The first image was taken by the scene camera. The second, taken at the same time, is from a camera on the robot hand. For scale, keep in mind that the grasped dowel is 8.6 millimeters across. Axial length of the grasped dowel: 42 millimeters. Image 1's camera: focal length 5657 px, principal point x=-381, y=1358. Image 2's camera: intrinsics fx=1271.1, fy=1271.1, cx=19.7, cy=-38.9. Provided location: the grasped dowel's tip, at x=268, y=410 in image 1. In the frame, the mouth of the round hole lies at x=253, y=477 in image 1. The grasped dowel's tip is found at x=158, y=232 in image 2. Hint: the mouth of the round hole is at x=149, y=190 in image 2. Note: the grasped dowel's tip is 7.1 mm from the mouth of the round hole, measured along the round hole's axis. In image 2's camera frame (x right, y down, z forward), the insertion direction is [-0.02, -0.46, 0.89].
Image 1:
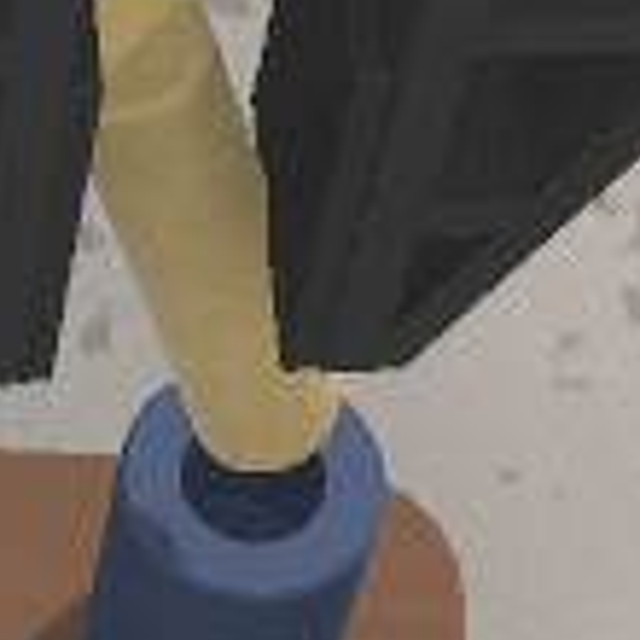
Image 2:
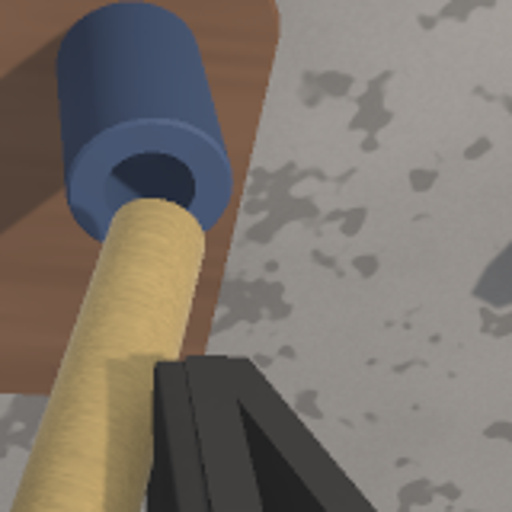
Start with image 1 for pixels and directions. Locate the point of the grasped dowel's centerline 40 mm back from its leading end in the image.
x=137, y=68

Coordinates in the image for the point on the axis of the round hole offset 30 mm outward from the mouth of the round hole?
x=321, y=218

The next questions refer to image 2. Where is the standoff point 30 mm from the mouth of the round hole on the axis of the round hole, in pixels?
x=192, y=437

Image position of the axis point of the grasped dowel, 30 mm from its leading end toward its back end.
x=79, y=498

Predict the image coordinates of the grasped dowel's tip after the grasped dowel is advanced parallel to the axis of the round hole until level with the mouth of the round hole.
x=150, y=184

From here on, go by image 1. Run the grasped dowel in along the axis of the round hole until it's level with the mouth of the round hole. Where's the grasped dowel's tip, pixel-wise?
x=253, y=467

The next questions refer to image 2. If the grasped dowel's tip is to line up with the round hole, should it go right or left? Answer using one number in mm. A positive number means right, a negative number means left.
-0.2

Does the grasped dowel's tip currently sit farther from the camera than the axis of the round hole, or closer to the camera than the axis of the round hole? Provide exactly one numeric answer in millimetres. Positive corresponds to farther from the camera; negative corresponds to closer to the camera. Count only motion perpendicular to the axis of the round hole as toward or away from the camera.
-0.6

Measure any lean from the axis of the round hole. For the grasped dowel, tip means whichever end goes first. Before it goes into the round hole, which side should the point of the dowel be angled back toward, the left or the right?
It should be angled back toward the left.
